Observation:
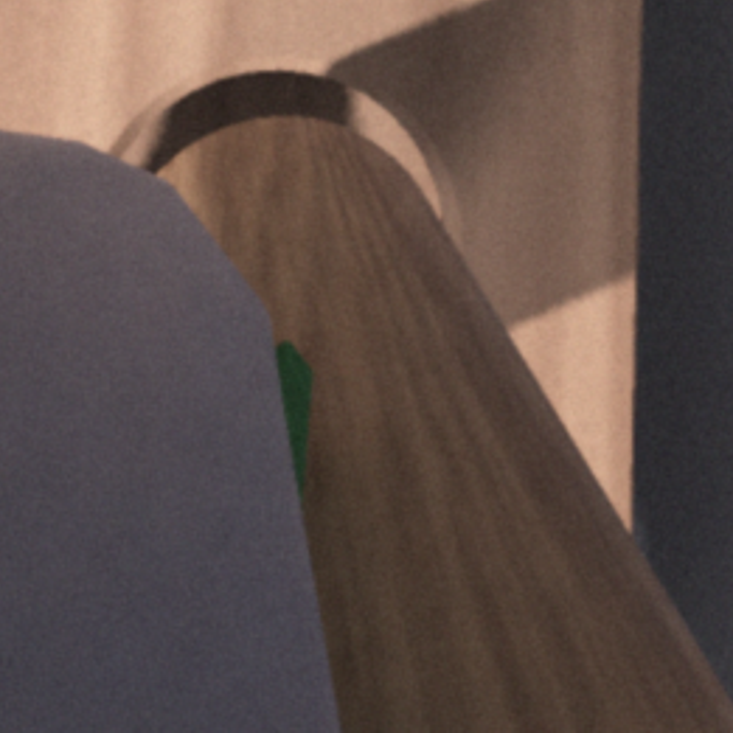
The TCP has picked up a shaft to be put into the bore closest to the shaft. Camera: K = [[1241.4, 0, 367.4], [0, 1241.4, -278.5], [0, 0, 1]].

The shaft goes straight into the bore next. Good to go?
Yes. It's lined up and straight, so push it straight in.
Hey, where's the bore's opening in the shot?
(271, 253)
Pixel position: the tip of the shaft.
(280, 293)
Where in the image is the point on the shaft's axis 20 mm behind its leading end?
(302, 434)
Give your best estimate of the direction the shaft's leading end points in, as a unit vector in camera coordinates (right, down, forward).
[-0.12, 0.10, 0.99]
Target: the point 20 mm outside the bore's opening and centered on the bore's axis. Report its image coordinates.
(288, 368)
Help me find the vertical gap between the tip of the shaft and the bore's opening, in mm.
7.8 mm
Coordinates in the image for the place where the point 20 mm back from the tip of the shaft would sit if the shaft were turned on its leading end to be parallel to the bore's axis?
(302, 434)
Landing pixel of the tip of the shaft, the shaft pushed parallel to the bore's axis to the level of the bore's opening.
(274, 254)
